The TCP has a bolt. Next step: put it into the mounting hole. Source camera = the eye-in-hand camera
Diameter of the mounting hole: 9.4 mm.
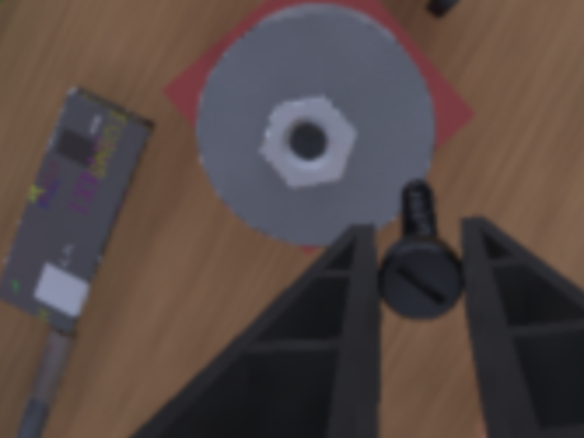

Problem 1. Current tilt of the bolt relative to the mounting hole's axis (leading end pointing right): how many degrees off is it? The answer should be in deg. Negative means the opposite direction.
+5

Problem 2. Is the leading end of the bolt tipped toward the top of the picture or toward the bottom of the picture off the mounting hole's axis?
Up

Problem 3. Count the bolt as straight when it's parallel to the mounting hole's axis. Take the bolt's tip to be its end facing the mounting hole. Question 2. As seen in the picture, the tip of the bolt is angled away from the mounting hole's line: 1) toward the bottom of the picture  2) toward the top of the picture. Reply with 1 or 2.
2

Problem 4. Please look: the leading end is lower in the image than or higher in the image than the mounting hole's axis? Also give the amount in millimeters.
10.9 mm lower

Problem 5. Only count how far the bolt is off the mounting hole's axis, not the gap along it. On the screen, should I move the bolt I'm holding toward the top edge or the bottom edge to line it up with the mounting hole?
top
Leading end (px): [417, 194]
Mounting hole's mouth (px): [308, 143]
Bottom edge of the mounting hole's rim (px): [308, 162]
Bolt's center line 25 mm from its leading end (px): [418, 230]
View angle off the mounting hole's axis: 12 degrees

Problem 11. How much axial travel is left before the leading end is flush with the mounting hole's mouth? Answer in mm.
Can't tell exactly when looking along the axis: probably 0 to 15 mm. A side view would help.
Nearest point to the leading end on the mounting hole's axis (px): [307, 150]
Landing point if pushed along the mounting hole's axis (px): [414, 186]
